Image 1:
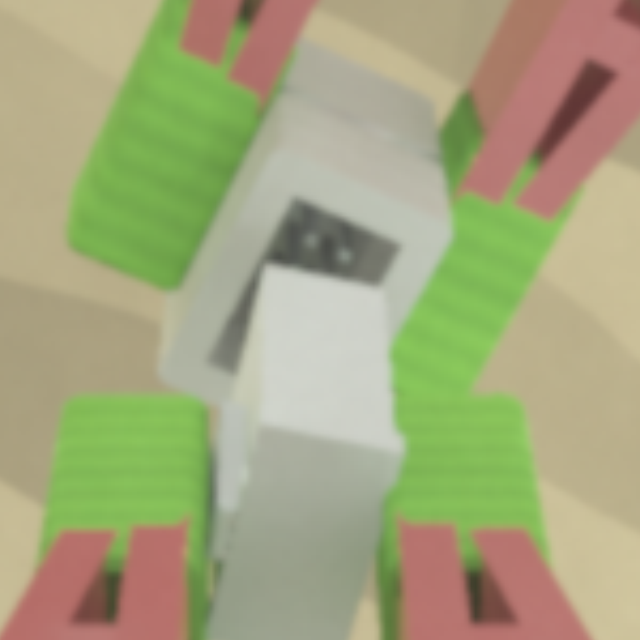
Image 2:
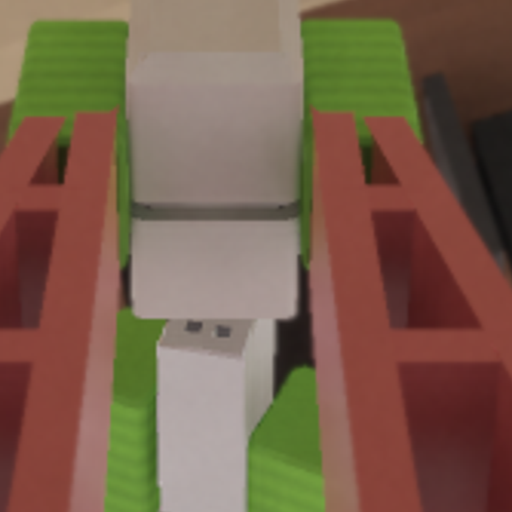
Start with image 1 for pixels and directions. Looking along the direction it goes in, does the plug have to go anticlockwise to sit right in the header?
No
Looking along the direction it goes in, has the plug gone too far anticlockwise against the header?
Yes
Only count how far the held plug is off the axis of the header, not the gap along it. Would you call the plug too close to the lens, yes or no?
No
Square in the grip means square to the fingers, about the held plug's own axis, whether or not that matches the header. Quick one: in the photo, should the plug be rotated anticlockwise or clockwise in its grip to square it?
It should be rotated anticlockwise in its grip.
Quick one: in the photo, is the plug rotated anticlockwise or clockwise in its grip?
It's rotated clockwise in its grip.
